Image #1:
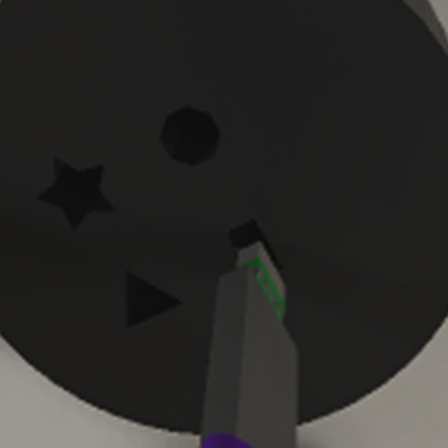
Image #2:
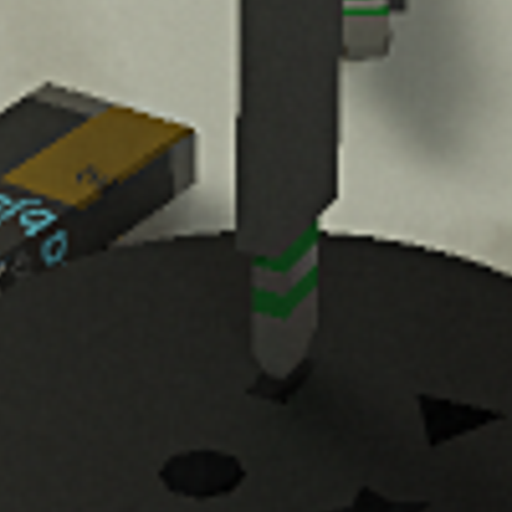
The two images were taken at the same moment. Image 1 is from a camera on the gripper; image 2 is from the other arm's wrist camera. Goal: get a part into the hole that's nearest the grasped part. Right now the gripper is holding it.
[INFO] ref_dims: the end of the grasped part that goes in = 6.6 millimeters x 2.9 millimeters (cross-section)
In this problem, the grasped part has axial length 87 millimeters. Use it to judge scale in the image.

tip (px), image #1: (262, 258)
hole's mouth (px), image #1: (254, 250)
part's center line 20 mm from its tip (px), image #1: (257, 339)
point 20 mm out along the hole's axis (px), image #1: (246, 325)
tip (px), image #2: (284, 366)
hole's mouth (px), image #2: (282, 376)
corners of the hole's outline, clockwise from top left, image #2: (280, 350), (320, 360), (285, 403), (244, 393)
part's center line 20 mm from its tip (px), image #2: (288, 162)
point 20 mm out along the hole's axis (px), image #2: (282, 176)
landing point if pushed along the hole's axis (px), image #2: (284, 368)
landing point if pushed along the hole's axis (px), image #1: (262, 257)
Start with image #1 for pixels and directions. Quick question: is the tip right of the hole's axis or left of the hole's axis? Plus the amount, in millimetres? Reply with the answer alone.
1.0 mm right
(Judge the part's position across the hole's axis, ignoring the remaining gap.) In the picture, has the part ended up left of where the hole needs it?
No
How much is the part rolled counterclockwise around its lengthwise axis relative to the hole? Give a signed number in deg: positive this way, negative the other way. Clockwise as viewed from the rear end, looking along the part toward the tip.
-1
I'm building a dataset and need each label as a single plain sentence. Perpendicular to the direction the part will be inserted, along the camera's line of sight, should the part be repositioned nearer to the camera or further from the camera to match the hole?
It should be repositioned nearer to the camera.
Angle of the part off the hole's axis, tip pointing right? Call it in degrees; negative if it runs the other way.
-1
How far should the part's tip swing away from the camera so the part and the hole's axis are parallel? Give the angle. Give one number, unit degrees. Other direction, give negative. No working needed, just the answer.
2
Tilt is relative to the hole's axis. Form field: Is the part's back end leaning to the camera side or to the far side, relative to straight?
The back end leans 2° to the far side.
